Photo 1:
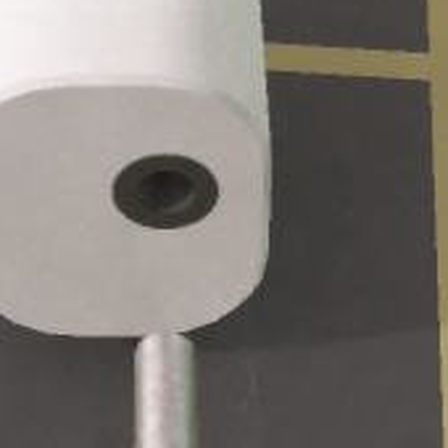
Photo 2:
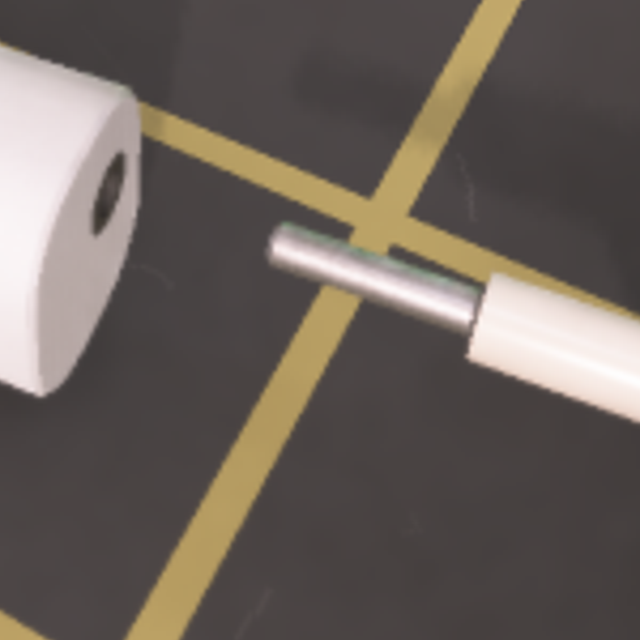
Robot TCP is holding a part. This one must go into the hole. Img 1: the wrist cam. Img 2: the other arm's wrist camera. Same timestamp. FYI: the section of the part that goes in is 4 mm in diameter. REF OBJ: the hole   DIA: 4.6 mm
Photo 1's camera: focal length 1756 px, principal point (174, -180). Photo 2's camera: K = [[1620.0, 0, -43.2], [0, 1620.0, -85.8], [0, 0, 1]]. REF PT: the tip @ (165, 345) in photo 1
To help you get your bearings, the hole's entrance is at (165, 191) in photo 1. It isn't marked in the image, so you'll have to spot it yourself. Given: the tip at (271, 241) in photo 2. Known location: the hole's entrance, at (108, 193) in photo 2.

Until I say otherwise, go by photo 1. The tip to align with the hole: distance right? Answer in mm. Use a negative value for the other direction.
0
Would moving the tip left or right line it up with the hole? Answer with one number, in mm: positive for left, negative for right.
0
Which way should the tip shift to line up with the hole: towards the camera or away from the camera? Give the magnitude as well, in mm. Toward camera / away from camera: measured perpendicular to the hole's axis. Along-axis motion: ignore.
away, 2 mm
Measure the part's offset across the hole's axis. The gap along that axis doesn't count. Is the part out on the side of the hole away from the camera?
No
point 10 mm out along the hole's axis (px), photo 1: (165, 297)
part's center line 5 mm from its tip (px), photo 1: (166, 407)
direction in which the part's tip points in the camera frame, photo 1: [-0.01, -0.57, 0.82]
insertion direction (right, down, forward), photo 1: [-0.01, -0.57, 0.82]
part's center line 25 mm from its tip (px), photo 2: (567, 345)
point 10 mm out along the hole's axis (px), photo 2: (212, 230)
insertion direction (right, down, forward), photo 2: [-0.89, -0.27, 0.38]
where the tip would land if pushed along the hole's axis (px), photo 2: (108, 183)
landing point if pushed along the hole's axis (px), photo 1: (164, 177)
